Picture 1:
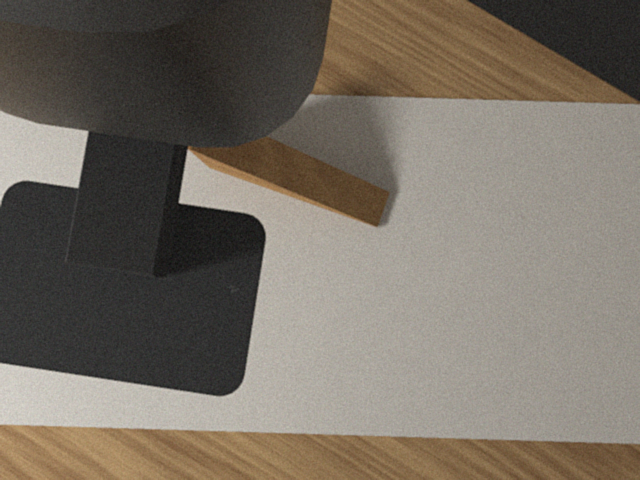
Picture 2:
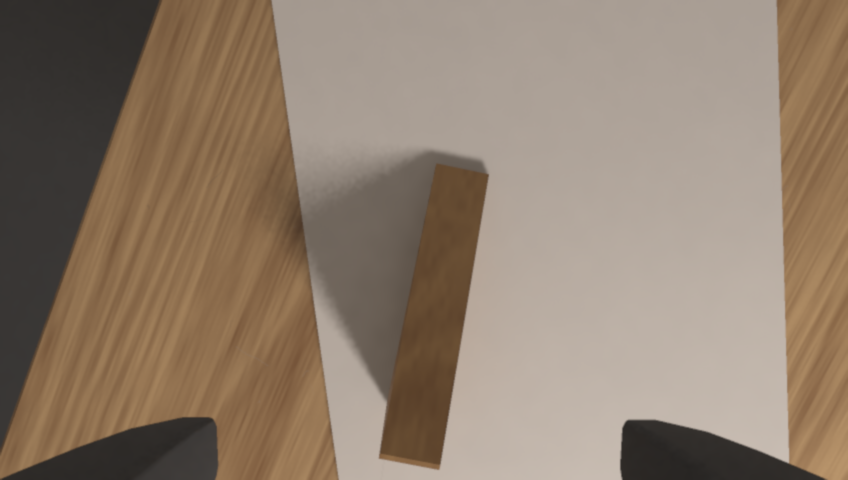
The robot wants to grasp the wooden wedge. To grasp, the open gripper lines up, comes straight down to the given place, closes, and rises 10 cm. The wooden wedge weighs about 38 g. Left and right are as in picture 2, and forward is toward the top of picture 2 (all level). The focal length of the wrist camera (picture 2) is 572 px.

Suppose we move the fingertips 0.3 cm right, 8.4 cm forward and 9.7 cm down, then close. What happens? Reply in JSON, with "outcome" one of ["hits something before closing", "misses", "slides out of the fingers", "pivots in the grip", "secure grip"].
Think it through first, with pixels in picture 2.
Open fingertips: (304, 120) and (553, 122)
Their height above the table: 1.5 cm
Way in: clear.
Between the pads: nothing. They close 3.8 cm to the side of it.
Answer: {"outcome": "misses"}

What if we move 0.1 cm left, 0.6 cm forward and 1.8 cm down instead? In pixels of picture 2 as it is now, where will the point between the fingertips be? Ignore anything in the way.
(416, 391)

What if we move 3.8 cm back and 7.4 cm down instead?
(420, 444)

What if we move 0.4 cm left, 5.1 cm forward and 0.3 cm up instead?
(400, 237)

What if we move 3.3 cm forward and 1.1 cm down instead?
(419, 300)

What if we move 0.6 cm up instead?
(419, 459)

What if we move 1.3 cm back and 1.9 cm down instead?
(419, 456)
